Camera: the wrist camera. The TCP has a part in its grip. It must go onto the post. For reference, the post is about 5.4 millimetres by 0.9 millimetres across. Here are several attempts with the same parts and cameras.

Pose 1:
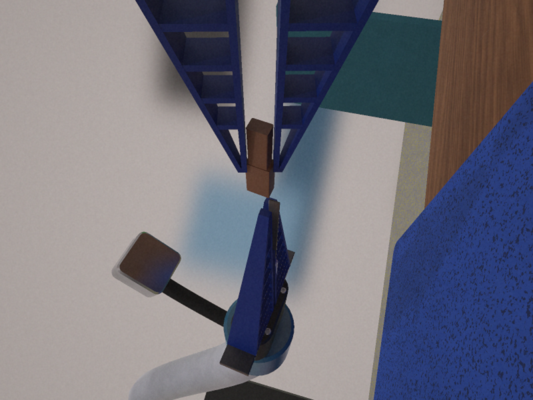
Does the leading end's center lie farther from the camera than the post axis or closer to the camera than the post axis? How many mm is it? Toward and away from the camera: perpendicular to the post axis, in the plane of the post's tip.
6.4 mm farther
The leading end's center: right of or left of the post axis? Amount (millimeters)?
6.6 mm left
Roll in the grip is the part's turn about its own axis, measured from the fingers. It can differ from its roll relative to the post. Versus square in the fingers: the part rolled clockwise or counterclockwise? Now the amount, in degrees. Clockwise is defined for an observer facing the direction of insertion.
24 degrees clockwise
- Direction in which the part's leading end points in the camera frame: [-0.01, 0.52, 0.85]

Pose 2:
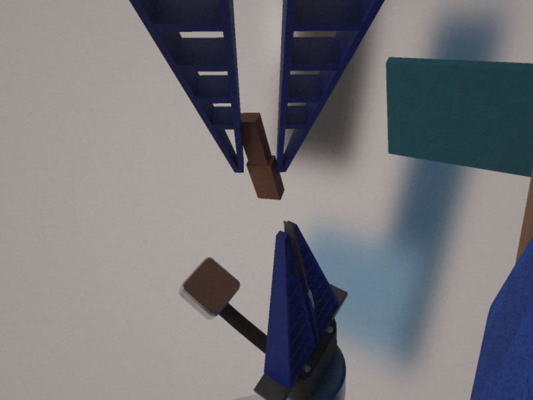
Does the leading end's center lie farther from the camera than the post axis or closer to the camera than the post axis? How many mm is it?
4.1 mm farther
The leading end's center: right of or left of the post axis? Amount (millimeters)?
4.0 mm left
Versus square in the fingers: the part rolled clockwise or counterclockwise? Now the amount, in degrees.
19 degrees clockwise
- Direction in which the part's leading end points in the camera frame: [0.23, 0.68, 0.69]

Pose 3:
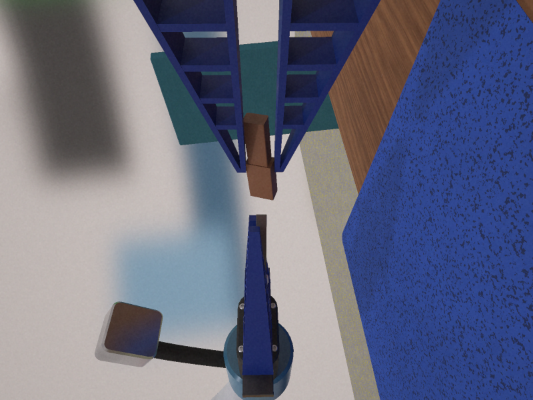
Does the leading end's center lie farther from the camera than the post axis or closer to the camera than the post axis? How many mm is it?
0.1 mm farther
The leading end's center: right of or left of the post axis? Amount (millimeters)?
1.3 mm right
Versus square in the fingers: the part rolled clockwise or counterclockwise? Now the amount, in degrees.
20 degrees clockwise
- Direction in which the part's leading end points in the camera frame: [0.07, 0.65, 0.76]

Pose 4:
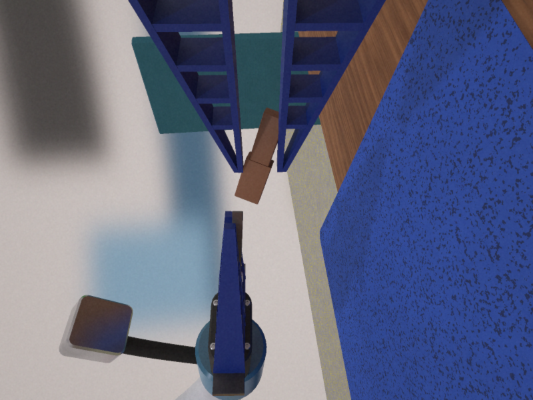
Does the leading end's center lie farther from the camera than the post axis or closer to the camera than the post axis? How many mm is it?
0.0 mm
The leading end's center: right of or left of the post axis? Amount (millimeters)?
4.4 mm right
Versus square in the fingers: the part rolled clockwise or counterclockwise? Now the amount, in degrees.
14 degrees clockwise
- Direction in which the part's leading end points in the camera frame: [-0.29, 0.75, 0.59]

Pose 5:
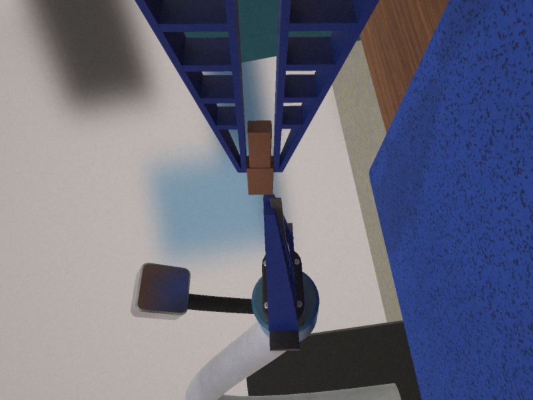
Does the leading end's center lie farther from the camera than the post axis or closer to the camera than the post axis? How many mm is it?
5.4 mm farther
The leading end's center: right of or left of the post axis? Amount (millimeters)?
6.0 mm left
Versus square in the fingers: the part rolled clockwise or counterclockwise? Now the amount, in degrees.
0 degrees
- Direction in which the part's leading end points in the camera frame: [-0.01, 0.52, 0.85]

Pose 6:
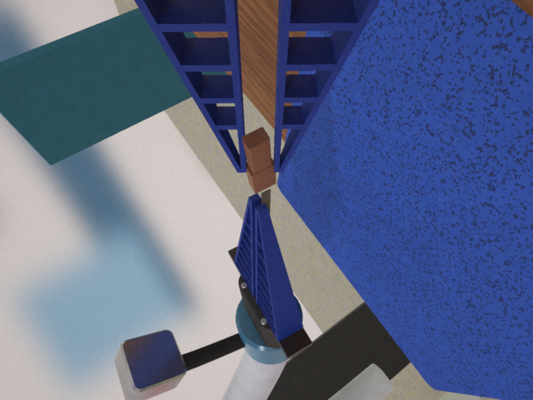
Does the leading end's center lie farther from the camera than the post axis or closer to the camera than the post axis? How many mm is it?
3.7 mm closer
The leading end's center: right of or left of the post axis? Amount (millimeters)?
1.6 mm left
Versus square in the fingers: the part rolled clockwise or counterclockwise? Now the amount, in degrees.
27 degrees counterclockwise
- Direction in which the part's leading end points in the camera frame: [0.05, 0.35, 0.94]
